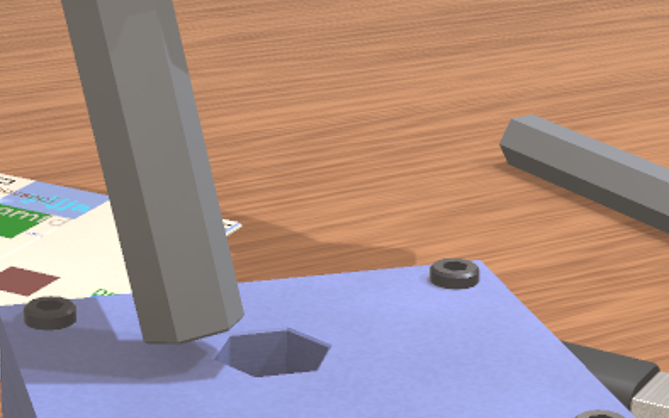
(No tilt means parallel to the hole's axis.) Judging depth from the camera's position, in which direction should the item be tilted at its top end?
Toward the camera's position
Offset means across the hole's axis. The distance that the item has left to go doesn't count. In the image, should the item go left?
No
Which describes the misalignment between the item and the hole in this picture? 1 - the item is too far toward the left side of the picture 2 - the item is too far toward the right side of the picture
1
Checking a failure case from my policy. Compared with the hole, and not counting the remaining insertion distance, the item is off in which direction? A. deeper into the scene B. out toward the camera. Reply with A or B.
B
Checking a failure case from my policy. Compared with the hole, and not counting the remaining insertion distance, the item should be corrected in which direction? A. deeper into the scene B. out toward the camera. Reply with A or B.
A
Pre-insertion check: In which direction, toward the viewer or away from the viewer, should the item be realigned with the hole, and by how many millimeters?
Away from the viewer, 2.1 mm
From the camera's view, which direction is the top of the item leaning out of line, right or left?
Left
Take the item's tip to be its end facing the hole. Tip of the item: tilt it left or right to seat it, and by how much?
Left by 12.8°
